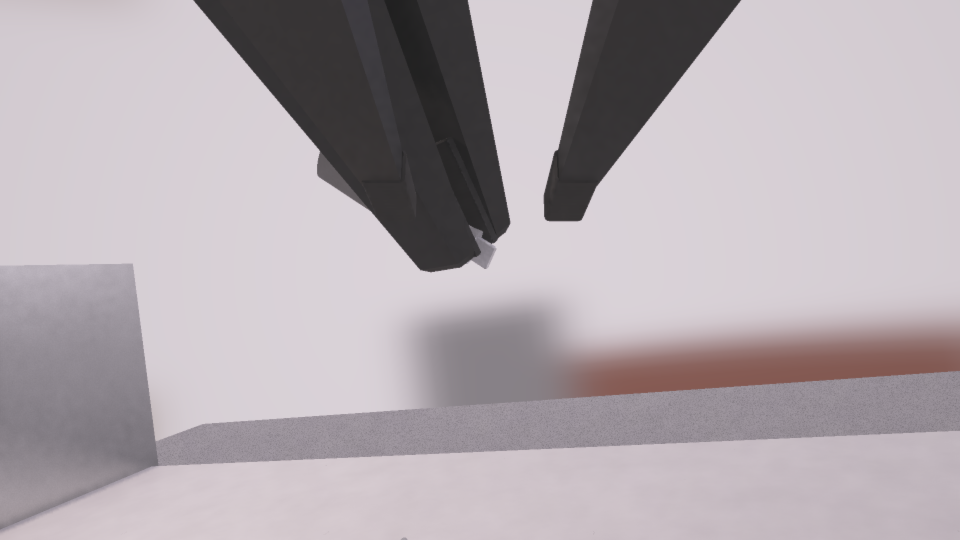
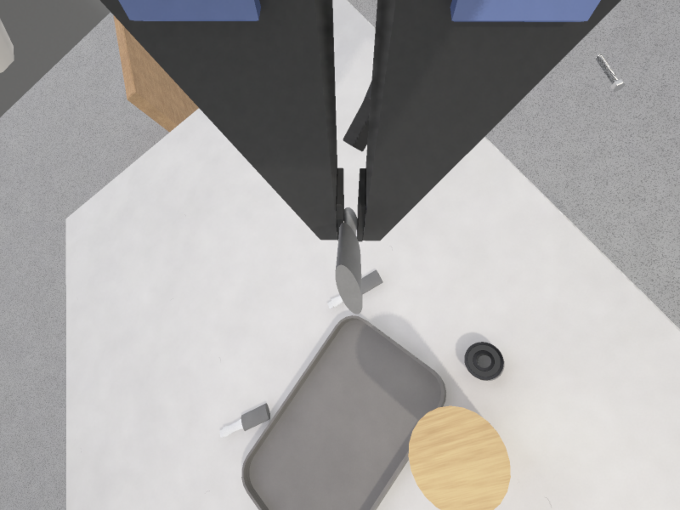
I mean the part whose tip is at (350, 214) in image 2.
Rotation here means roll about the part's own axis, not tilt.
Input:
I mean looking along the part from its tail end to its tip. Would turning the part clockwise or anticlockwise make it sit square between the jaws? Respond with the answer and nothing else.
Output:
clockwise

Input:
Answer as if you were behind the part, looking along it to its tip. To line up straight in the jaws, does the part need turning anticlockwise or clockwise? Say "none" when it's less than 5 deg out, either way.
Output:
clockwise
